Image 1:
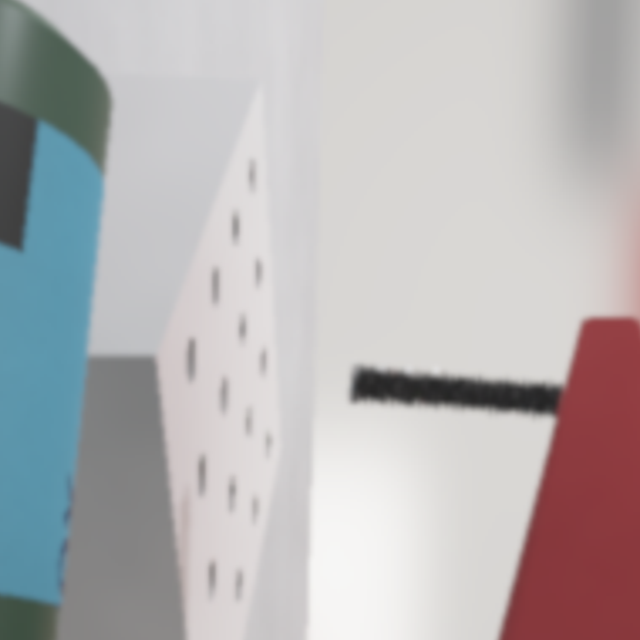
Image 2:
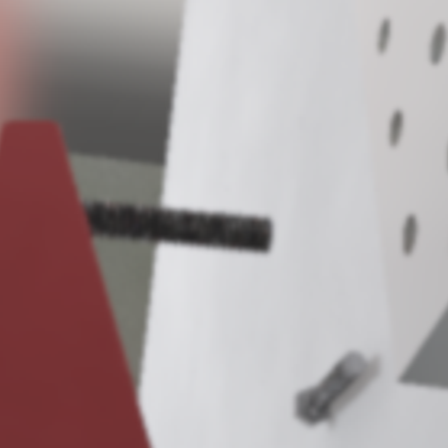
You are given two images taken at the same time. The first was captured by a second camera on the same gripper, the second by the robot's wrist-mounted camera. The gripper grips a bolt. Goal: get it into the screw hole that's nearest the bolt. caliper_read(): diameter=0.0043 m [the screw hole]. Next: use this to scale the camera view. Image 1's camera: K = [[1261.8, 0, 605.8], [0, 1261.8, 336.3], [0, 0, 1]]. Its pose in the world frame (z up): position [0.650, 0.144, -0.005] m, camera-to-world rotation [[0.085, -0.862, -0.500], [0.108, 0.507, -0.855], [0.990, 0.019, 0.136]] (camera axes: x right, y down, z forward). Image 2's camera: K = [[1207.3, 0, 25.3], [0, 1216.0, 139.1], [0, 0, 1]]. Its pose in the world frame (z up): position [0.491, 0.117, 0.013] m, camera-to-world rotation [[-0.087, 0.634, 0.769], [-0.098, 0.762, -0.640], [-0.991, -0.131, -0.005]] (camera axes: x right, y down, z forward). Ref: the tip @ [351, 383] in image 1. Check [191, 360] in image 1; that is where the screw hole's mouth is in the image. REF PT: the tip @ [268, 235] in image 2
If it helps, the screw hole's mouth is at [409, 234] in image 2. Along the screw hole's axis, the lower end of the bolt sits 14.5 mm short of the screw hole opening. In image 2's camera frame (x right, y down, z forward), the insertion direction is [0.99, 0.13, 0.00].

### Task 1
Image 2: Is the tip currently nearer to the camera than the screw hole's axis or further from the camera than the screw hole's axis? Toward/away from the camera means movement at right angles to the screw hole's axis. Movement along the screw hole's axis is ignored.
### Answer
nearer
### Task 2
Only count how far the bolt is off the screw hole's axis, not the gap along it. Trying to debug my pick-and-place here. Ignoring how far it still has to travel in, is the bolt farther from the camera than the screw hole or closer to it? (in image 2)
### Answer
Closer
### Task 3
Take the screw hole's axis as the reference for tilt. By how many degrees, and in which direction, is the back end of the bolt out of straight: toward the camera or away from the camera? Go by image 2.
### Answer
4°, toward the camera
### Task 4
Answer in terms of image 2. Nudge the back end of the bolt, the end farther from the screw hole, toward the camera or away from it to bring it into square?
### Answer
Away from it
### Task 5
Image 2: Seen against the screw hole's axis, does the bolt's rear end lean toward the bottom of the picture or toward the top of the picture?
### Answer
down
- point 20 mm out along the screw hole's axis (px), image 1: [413, 363]
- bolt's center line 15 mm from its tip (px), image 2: [119, 221]
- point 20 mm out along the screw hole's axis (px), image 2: [213, 208]
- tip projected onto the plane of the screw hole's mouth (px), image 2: [413, 255]
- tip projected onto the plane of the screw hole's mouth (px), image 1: [186, 380]
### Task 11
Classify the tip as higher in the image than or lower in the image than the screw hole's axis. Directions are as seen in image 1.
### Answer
lower
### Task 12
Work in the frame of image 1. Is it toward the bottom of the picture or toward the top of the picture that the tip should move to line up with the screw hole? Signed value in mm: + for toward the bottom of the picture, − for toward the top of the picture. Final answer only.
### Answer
-1.9
